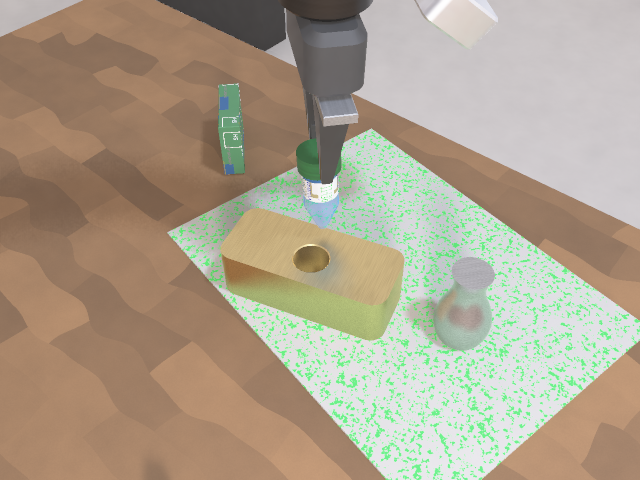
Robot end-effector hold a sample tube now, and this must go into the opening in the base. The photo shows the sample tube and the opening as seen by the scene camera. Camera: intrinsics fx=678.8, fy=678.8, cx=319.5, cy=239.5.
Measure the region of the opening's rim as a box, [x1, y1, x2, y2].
[293, 244, 329, 271]
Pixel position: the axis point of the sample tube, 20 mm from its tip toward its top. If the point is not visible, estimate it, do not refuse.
(321, 203)
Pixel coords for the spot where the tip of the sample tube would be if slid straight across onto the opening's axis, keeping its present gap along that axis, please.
(310, 249)
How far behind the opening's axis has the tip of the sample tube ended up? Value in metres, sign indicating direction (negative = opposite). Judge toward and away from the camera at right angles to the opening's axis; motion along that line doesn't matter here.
+0.020
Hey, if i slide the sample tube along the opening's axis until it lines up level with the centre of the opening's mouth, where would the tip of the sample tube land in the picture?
(322, 235)
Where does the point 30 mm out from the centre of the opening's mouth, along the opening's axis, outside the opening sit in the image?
(310, 225)
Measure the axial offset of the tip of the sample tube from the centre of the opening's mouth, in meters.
0.009 m
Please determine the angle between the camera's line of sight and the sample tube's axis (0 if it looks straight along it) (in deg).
47.9°
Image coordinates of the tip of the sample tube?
(322, 226)
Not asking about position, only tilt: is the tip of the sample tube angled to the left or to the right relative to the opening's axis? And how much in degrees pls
right, 1.9°
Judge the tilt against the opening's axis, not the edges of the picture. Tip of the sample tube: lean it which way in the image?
Left
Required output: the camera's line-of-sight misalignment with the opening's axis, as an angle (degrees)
42.2°
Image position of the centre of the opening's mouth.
(311, 258)
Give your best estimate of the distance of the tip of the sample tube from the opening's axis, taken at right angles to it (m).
0.022 m
